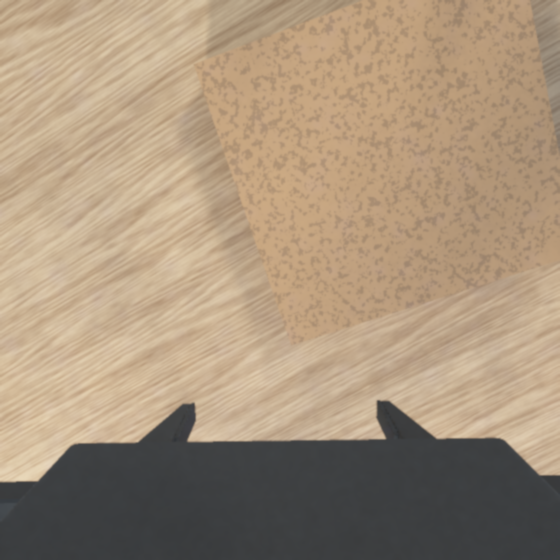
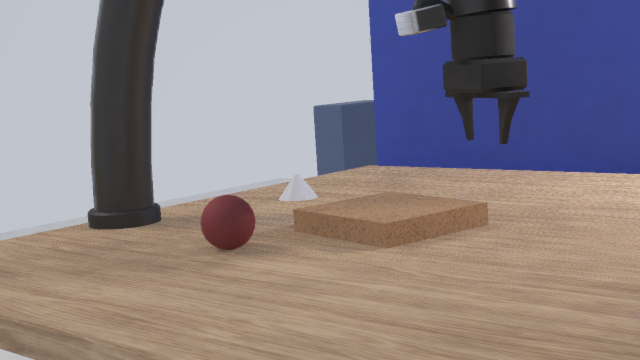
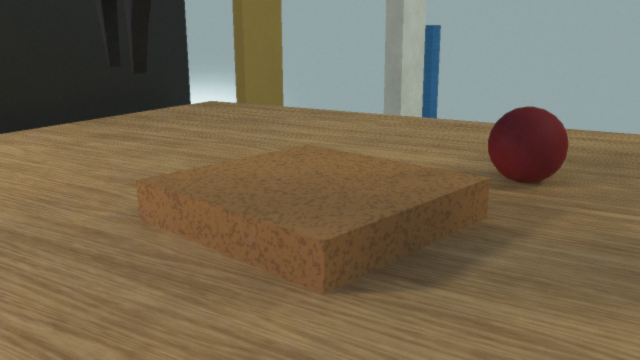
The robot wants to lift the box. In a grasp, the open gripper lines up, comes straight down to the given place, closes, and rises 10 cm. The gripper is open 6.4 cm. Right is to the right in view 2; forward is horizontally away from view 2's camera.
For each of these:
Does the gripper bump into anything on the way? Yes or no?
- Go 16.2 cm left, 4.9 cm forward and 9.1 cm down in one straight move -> Yes
